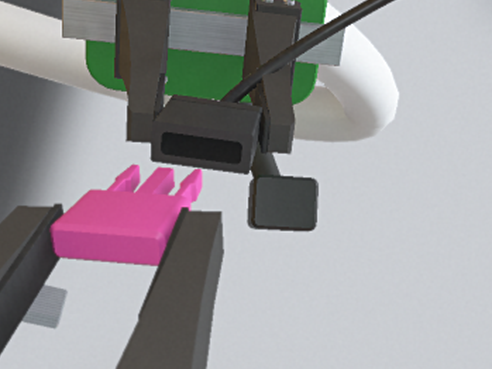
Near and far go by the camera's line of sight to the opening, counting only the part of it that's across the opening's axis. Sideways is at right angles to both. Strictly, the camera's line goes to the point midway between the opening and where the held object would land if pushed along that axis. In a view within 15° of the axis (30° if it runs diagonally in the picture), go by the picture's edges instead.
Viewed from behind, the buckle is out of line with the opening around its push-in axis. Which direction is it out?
Counterclockwise

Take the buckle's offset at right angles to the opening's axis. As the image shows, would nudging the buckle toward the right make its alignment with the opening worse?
No

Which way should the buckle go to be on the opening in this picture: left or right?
right

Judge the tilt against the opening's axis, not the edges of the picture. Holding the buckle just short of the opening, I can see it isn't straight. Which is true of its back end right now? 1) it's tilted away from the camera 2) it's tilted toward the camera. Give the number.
1

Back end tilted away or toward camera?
away

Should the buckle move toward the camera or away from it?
toward

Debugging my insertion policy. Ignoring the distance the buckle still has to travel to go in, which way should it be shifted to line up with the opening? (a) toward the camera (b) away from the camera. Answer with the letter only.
a

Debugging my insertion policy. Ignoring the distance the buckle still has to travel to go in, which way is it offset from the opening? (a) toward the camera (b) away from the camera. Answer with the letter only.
b

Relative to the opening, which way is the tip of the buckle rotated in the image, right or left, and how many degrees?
Right, 6 degrees

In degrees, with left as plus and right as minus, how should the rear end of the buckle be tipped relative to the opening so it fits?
-6°

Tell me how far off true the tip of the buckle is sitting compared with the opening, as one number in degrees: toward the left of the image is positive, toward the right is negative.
-6°
